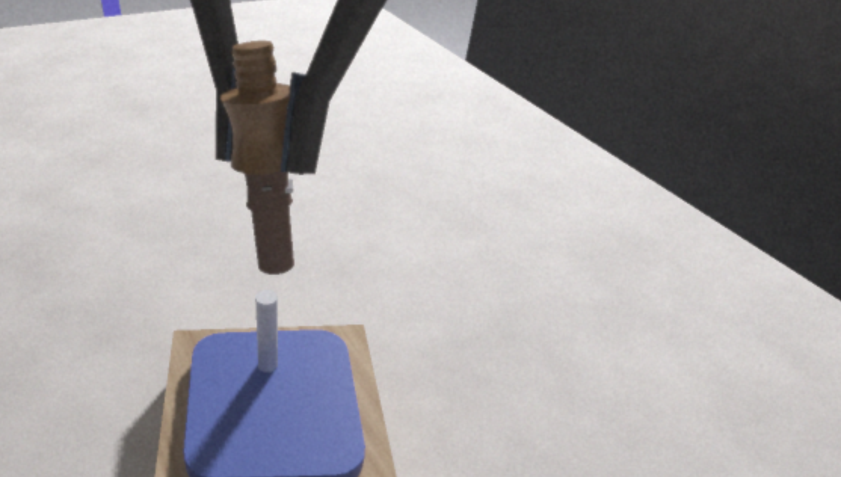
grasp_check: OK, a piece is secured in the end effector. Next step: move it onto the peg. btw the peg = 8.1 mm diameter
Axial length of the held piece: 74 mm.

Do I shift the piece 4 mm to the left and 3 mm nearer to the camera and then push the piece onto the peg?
No. Tilt the piece's top 5 deg to the right and 7 deg nearer to the camera, pivoting on its lower end. Then make that move, and push it straight on.
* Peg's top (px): (266, 296)
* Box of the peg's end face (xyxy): [255, 289, 277, 304]
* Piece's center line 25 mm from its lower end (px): (269, 201)
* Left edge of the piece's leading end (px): (258, 267)
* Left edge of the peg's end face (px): (255, 297)
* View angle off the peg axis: 50 deg
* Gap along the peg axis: 12 mm
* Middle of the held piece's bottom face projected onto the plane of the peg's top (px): (276, 291)
